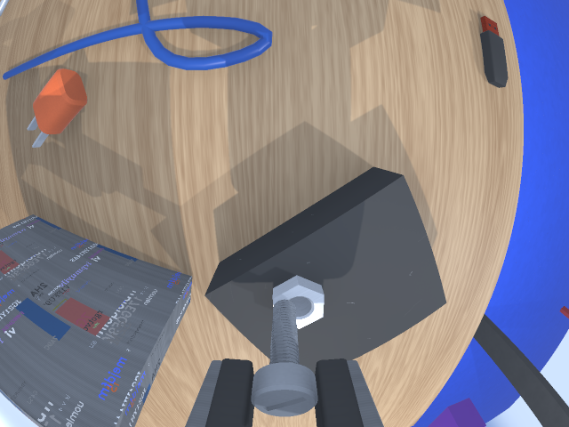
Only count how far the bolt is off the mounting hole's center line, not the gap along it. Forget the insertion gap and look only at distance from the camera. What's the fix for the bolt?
Move it away from the camera.
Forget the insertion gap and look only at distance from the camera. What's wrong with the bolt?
Too close to the camera.
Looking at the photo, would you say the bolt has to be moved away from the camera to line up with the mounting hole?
Yes
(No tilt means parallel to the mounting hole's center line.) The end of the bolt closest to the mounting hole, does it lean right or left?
It leans right.
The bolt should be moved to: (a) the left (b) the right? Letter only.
b
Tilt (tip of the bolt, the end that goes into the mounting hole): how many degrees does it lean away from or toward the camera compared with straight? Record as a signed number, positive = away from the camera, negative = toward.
2°
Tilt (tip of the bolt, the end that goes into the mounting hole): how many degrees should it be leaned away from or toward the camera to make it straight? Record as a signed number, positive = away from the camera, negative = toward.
-2°
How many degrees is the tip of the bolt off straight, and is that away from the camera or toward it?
2°, away from the camera
